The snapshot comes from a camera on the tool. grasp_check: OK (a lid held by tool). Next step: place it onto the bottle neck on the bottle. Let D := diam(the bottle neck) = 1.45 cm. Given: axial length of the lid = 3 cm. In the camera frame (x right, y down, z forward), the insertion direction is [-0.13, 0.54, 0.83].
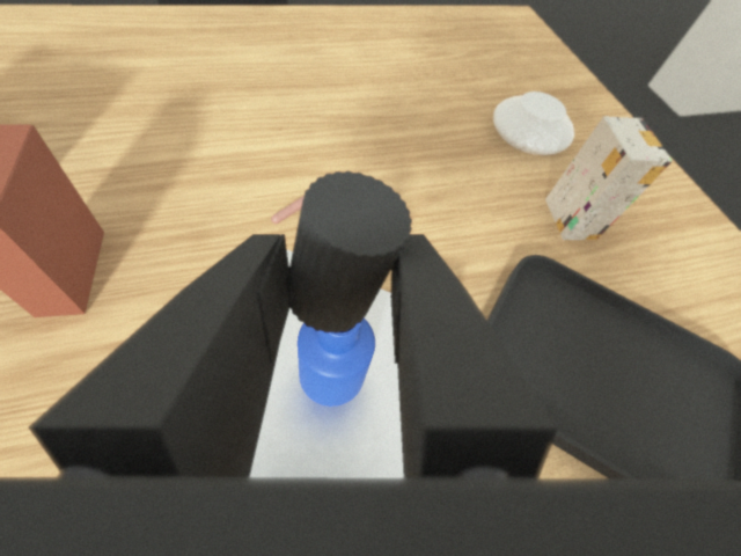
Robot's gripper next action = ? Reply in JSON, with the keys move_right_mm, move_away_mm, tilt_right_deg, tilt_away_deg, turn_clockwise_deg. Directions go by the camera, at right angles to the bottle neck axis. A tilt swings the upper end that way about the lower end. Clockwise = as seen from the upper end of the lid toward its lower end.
{"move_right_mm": 4.0, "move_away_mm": 11.6, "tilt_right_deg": -8, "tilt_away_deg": -2, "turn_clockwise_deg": 0}
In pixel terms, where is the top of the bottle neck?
(340, 316)
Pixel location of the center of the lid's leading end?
(328, 294)
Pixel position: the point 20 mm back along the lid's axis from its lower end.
(347, 243)
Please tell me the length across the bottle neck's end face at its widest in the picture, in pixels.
44
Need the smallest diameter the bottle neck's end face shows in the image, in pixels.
39
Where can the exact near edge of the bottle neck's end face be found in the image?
(338, 336)
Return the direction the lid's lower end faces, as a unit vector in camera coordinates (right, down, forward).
[-0.27, 0.55, 0.79]
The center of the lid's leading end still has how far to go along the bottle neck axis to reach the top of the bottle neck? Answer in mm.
33 mm
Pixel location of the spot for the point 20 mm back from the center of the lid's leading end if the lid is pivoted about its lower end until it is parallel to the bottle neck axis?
(333, 244)
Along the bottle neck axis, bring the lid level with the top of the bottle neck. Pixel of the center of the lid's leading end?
(324, 348)
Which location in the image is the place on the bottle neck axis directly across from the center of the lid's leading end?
(349, 257)
